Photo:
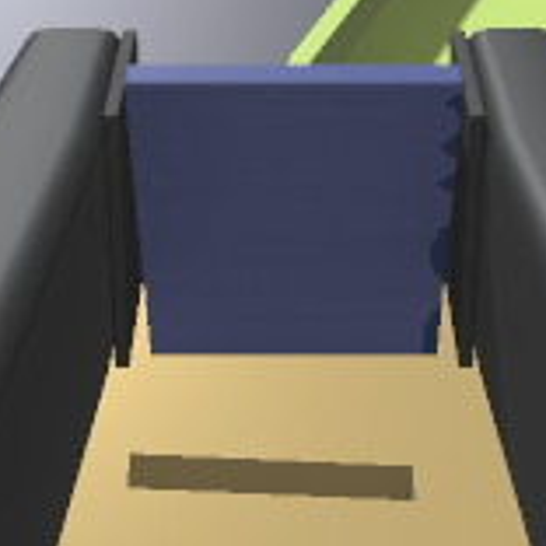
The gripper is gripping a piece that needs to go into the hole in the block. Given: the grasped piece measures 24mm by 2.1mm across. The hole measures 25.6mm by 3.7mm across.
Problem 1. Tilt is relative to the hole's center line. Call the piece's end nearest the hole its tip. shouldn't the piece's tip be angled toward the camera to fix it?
yes
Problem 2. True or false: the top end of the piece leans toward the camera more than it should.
True
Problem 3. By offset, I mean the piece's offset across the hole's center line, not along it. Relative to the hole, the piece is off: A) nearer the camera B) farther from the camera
B
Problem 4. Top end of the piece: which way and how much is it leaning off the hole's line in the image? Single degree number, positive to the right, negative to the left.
-4°
